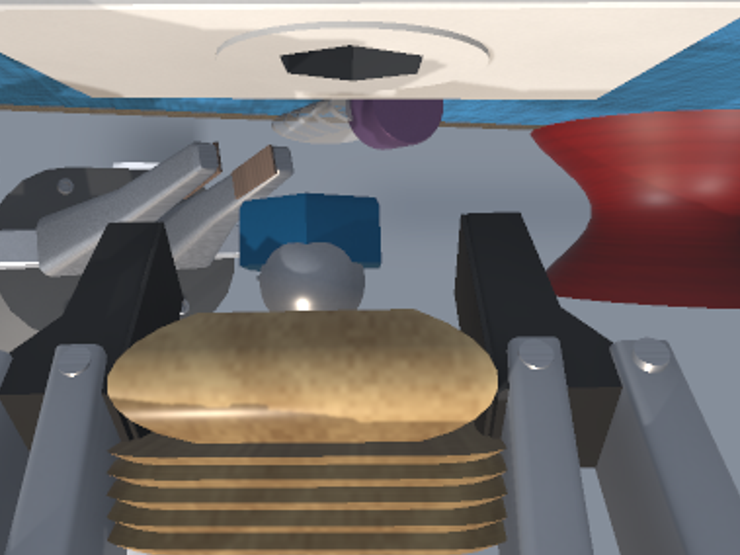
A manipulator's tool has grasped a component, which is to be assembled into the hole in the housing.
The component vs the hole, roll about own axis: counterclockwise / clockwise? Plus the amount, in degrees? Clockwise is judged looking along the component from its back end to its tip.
0°
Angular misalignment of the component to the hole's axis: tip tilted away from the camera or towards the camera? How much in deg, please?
7° away
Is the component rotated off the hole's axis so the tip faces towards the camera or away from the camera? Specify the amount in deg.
7° away
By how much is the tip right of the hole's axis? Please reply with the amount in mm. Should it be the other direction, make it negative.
-7
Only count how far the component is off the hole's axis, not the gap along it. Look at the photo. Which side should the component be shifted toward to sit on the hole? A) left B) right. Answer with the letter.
B
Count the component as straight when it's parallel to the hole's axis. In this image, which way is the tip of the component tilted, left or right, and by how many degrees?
Left, 2 degrees
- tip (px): (311, 204)
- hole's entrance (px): (351, 65)
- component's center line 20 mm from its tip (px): (313, 320)
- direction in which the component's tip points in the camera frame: [-0.02, -0.97, 0.22]
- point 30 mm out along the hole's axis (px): (349, 234)
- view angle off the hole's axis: 77°
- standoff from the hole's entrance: 25 mm
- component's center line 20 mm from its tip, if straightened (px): (309, 319)
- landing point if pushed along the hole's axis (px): (313, 67)
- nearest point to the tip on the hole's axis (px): (349, 205)
